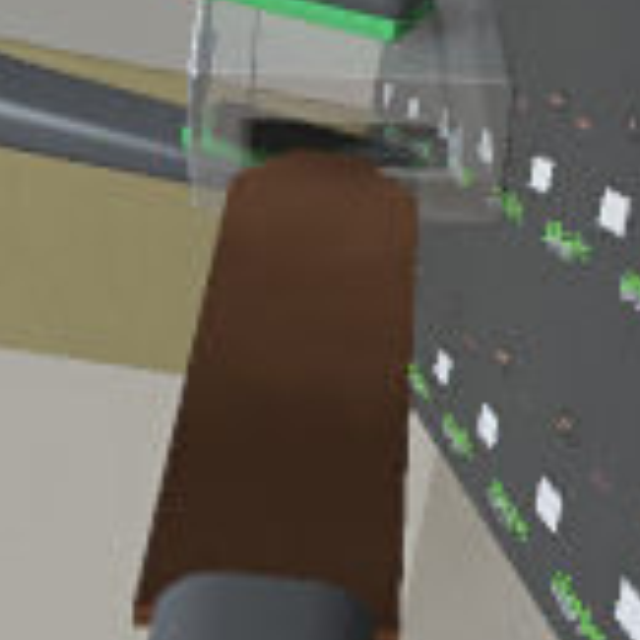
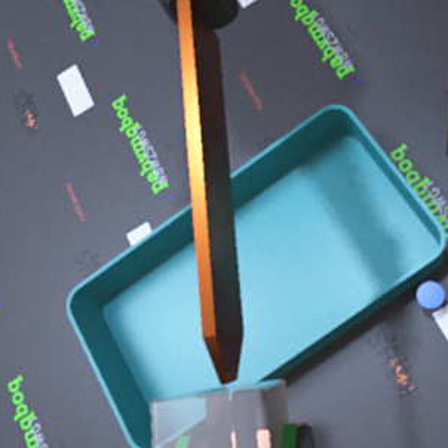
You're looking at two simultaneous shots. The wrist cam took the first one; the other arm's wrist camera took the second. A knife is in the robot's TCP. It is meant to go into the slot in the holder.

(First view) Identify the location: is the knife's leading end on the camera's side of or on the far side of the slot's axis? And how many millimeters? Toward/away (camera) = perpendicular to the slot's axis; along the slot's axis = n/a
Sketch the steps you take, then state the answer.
The first view: tip at [330, 157], slot at [351, 149]
The second view: tip at [229, 382], slot at [229, 387]
Let g be the gap along the axis, d the offset away from the first view's camera, and s the offset to the right in the first view
s ≈ -2.2 mm
In the first view it looks 0.8 mm out along the axis: 0.46 g + 0.89 d + 0.01 s = 0.8
In the second view it looks 0.9 mm out along the axis: 1.0 g + 0.03 s = 0.9
Solving: g = 1.0 mm, d = 0.4 mm
Final answer: 0.4 mm to the far side
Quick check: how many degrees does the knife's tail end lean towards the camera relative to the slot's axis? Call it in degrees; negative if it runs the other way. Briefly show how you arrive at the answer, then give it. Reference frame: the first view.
If it were straight, the knife would be seen about 28° from end-on
It's seen about 29° from end-on
Its tail end leans 29 - 28 = 1° away from the camera, so its tip points towards the camera
Final answer: -1
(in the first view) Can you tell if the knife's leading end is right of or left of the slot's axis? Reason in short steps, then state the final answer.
Tip at [330, 157], slot at [351, 149]
Gap along the axis ≈ 0.9 mm
Pushed straight in, it lands at [329, 152]
Its miss has a component of 21.4 px left
Scale that way ≈ 9.91 px/mm
Offset = 21.4 / 9.91 = 2.2 mm
Final answer: left
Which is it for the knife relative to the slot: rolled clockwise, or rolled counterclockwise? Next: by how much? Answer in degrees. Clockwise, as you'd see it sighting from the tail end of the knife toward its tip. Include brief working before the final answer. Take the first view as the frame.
Across its tip, its midline runs from [297, 152] to [362, 161]
Matched to the slot, that would run from [297, 154] to [362, 159]
So it's rolled about 4° clockwise
Final answer: 4 degrees clockwise
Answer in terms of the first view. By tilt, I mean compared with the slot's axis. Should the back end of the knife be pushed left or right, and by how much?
Right, 4°
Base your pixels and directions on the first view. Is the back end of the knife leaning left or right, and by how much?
Left, 4°
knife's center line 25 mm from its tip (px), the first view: [311, 292]
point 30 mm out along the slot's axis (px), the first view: [355, 311]
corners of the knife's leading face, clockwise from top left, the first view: [298, 148], [362, 156], [361, 165], [297, 157]
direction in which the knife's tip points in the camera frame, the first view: [0.00, -0.62, 0.79]
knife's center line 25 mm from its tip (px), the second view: [217, 236]
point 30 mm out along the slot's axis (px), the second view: [216, 220]
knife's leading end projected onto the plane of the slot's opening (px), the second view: [229, 388]
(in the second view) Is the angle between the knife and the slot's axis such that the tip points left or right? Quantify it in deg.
0 degrees
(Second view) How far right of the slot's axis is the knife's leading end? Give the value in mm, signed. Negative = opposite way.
0.0
